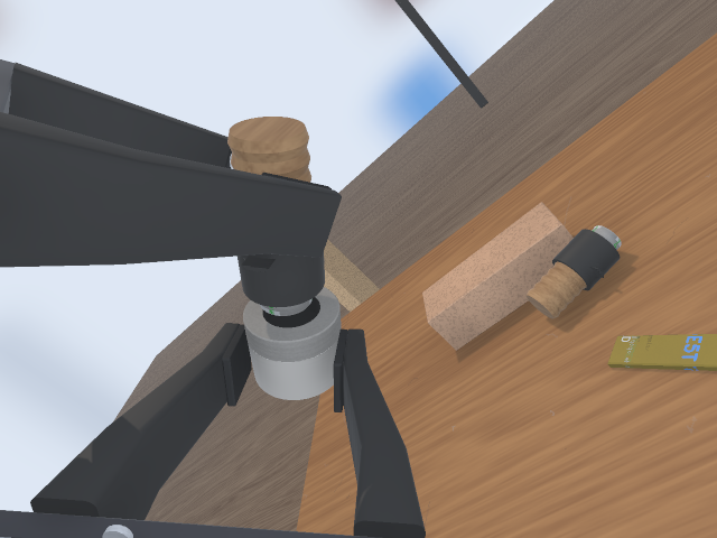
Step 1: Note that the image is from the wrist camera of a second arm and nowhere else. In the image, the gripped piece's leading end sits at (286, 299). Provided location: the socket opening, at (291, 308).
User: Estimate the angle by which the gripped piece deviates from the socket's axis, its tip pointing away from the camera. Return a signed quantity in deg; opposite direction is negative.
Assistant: 0
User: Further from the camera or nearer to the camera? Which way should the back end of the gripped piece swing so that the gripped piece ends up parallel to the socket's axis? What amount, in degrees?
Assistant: 0°
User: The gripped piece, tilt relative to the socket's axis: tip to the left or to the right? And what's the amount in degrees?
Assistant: 1° left
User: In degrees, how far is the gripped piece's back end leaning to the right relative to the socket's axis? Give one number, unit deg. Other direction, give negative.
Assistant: 1
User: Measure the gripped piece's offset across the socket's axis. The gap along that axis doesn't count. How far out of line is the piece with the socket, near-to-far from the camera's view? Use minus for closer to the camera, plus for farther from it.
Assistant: +3.9 mm
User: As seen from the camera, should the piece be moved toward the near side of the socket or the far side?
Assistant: near
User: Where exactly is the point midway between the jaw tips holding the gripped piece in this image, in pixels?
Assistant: (301, 201)
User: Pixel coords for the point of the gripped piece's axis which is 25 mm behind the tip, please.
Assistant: (278, 228)
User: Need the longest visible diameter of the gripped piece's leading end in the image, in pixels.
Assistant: 51
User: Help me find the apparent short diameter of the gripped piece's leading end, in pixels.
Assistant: 31
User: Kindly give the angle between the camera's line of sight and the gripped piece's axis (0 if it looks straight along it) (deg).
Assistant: 53
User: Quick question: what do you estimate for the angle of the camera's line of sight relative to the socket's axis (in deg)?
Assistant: 52
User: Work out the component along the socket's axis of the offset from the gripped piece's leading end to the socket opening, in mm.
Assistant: 0.7
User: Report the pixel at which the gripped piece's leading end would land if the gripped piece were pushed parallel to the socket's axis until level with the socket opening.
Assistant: (286, 301)
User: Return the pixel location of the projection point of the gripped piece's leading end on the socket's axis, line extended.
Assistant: (291, 306)
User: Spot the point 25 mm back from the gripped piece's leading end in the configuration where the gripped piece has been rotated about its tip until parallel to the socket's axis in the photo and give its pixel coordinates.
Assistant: (276, 228)
